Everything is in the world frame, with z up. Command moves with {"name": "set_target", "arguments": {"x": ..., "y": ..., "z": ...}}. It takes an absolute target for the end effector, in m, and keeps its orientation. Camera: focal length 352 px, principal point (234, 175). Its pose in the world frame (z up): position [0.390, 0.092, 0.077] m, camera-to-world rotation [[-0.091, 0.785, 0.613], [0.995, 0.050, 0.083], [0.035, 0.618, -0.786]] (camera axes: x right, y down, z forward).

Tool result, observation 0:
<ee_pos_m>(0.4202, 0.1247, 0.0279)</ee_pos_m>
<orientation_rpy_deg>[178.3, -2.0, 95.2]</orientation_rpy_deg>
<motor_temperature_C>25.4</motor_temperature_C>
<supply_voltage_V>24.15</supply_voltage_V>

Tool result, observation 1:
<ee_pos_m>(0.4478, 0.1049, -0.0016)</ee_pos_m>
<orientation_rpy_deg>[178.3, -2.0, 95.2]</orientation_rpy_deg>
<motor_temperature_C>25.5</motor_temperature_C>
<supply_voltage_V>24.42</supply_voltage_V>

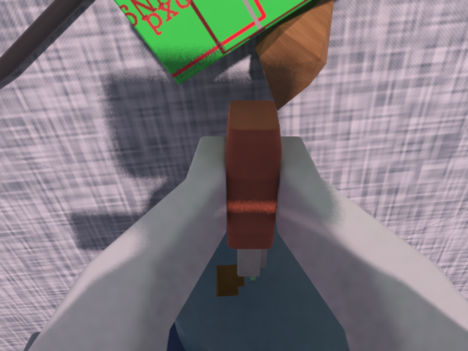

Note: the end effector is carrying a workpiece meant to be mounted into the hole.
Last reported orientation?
[178.3, -2.0, 95.2]
